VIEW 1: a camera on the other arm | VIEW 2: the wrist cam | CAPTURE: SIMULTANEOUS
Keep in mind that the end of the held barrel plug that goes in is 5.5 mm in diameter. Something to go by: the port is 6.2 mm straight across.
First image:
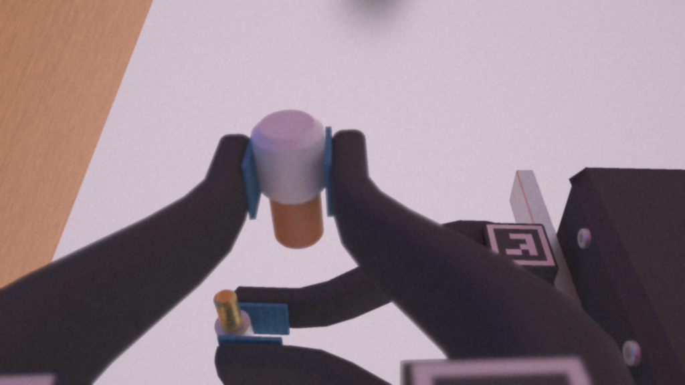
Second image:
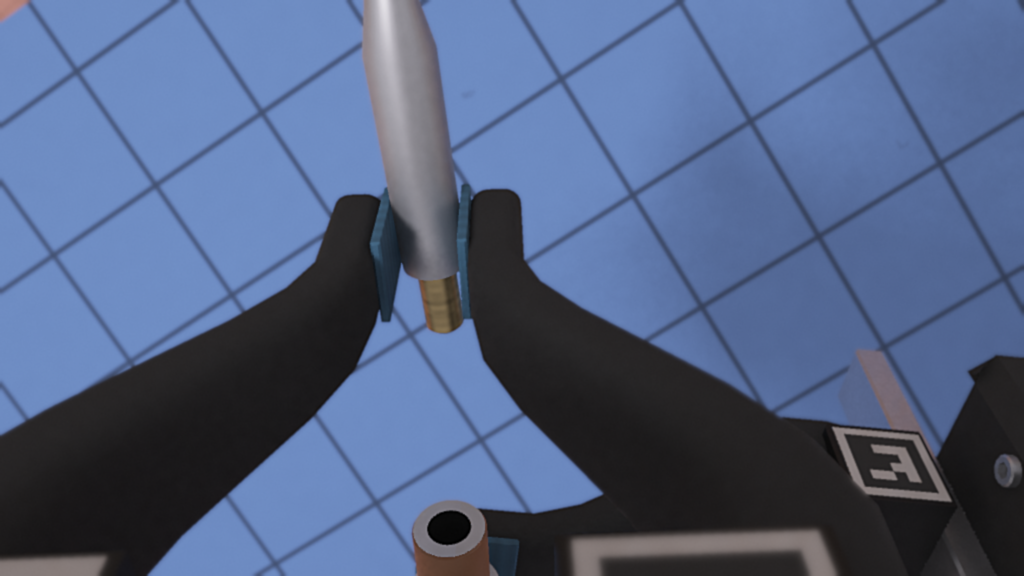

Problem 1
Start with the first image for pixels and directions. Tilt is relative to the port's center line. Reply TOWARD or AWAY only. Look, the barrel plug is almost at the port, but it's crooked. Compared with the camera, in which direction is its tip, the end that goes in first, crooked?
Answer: TOWARD
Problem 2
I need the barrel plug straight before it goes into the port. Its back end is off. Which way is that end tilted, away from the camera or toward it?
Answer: Away from the camera.
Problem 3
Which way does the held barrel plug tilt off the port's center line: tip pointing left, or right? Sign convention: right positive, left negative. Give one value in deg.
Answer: -1.1
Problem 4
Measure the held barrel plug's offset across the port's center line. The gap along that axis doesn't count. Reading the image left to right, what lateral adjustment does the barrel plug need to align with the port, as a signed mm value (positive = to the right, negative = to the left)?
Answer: +18.8 mm
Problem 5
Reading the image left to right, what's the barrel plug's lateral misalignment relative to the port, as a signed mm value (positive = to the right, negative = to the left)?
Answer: -18.8 mm
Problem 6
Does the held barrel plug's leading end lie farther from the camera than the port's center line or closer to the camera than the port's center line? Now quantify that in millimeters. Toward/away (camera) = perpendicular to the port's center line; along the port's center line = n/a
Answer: 5.5 mm farther
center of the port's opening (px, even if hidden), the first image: (299, 232)
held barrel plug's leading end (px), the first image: (224, 296)
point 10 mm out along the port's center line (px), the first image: (303, 265)
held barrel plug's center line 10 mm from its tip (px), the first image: (231, 321)
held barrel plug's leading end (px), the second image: (445, 326)
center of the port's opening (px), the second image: (449, 527)
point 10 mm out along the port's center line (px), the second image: (444, 476)
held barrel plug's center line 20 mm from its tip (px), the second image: (425, 204)
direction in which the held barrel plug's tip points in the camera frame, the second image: [0.09, 0.82, 0.56]
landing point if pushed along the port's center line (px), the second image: (454, 429)
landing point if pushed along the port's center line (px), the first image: (208, 232)
